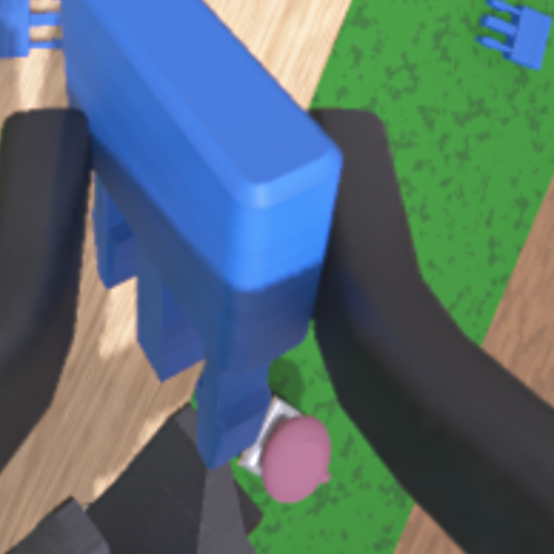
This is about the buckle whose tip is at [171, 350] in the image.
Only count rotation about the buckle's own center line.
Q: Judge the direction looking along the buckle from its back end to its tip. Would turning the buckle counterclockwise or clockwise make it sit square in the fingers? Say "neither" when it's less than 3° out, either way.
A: clockwise
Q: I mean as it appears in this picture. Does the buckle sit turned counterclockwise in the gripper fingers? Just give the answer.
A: yes
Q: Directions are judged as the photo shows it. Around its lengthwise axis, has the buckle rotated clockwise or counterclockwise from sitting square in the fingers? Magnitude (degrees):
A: counterclockwise, 30.3°
